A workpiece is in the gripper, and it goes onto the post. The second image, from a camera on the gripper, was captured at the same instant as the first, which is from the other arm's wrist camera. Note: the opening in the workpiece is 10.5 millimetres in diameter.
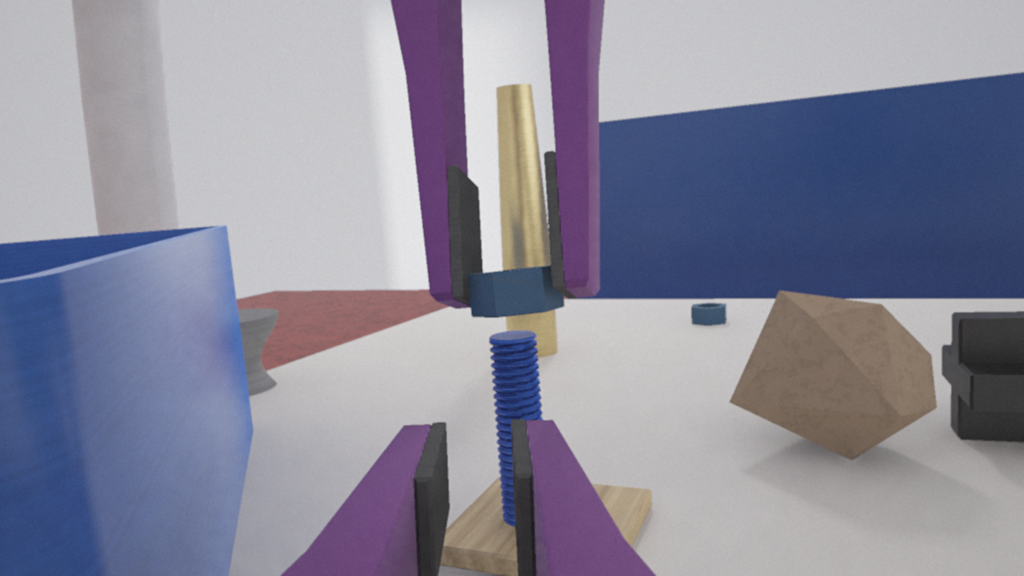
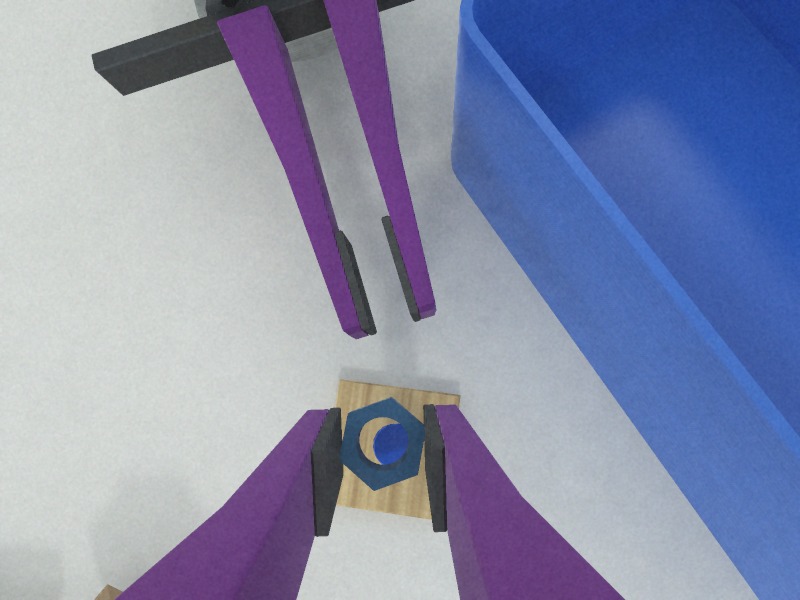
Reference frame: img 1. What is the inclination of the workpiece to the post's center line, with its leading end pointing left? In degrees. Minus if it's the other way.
-2
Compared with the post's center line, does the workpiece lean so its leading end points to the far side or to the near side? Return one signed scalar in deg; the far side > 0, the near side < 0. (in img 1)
-6
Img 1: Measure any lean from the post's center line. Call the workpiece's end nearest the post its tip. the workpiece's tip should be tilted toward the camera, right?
no
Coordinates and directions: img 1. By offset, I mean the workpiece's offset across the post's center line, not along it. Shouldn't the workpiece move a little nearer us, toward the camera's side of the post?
No
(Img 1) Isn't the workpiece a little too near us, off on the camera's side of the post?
Yes
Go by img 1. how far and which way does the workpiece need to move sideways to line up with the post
1.5 mm left
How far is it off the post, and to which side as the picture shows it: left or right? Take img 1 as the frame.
1.5 mm to the right
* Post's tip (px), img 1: [512, 335]
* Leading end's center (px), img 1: [518, 312]
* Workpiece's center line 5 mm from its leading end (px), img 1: [515, 287]
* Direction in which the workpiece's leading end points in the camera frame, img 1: [0.11, 0.99, 0.04]
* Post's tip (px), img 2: [394, 446]
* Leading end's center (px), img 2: [383, 439]
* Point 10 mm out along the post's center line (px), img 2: [391, 447]
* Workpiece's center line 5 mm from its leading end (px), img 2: [383, 442]
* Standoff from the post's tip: 4.8 mm
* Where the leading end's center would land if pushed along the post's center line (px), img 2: [385, 439]
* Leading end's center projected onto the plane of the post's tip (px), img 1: [520, 336]
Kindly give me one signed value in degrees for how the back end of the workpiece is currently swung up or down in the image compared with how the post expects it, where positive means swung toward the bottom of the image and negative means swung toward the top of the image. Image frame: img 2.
+5°
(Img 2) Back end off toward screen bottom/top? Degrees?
Toward screen bottom, 5°
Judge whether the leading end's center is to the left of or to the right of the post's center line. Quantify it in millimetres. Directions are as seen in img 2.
Left, 2.0 mm
